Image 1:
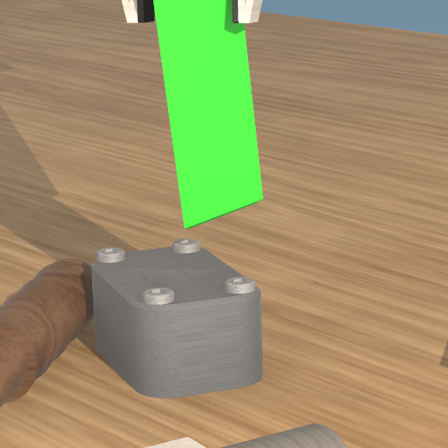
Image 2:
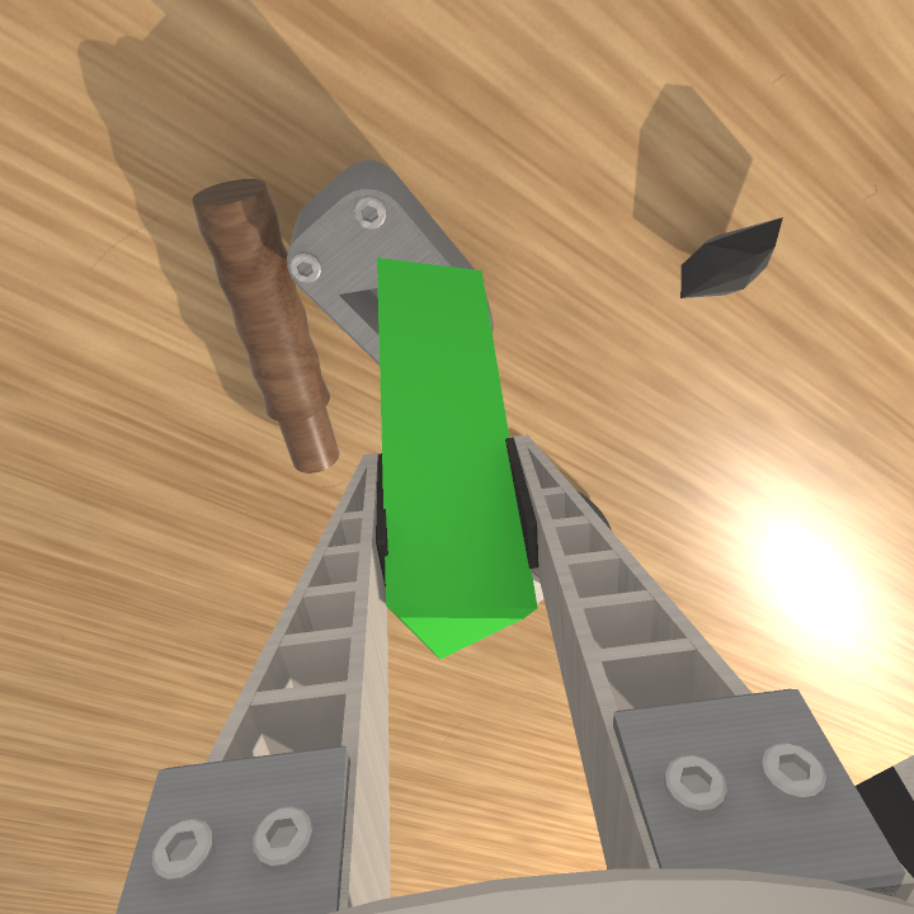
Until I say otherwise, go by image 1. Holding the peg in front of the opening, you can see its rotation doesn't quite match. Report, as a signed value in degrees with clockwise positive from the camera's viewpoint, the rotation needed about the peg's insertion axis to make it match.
-19 degrees
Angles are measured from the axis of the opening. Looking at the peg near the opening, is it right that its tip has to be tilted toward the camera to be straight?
Yes
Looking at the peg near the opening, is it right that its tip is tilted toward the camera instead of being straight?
No
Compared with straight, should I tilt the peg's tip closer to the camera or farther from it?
Closer to the camera.
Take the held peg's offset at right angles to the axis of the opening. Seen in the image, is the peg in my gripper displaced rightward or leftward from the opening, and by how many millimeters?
Rightward, 11.7 mm
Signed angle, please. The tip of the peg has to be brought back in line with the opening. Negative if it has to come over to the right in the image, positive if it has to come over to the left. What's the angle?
5°
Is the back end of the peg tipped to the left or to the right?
left
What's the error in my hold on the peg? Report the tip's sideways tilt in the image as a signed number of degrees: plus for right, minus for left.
5°
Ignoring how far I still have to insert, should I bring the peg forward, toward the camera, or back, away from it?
I should bring it forward.
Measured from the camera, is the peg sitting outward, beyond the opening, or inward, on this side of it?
Outward
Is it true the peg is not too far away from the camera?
No
